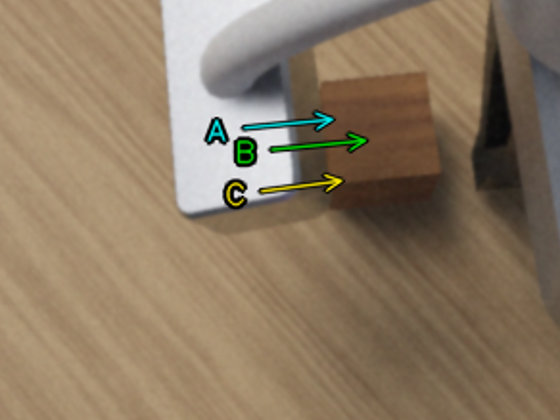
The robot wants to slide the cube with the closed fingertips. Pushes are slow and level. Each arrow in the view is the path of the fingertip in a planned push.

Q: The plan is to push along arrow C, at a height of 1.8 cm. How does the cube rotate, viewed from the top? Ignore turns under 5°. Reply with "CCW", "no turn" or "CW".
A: CCW
